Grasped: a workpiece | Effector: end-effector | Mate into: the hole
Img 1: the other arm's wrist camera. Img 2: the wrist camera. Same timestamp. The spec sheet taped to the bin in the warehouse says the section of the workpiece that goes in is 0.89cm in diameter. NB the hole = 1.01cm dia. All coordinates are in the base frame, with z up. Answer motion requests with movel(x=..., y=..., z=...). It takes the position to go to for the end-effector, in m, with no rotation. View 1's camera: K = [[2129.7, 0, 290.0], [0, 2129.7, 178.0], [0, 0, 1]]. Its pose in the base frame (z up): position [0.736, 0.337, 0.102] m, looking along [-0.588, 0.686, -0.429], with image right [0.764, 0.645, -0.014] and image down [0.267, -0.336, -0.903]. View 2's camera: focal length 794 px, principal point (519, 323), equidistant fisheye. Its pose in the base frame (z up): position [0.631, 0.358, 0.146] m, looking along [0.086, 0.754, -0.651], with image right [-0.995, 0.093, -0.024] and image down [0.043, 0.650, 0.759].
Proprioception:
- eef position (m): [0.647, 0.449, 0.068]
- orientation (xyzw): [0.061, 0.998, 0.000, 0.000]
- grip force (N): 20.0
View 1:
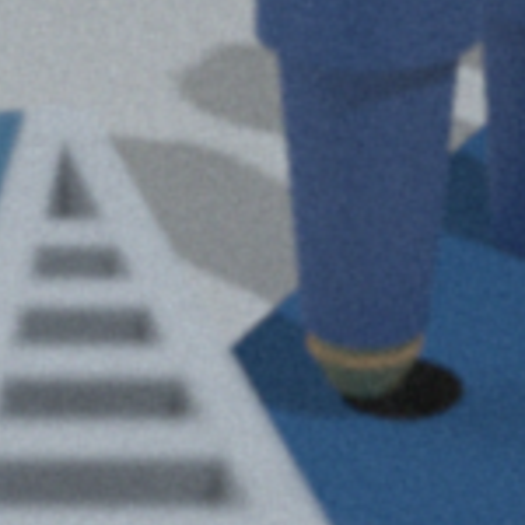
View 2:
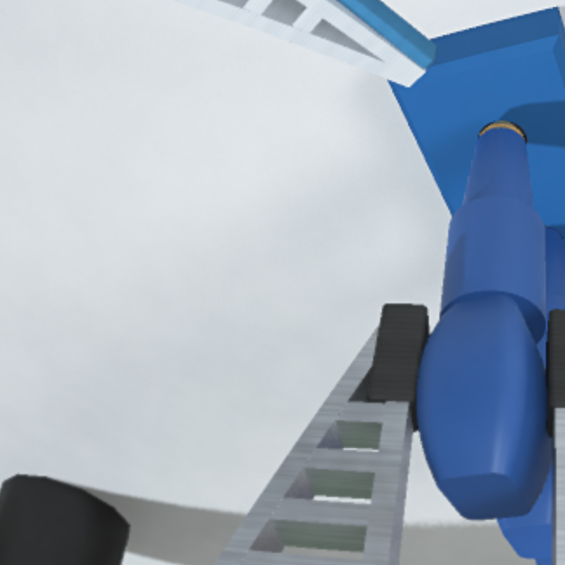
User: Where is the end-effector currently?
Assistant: [0.647, 0.449, 0.068]

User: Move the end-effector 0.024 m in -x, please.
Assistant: movel(x=0.623, y=0.449, z=0.068)

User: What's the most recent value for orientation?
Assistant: [0.061, 0.998, 0.000, 0.000]

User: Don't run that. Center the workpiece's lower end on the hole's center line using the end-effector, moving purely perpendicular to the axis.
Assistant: movel(x=0.647, y=0.453, z=0.068)
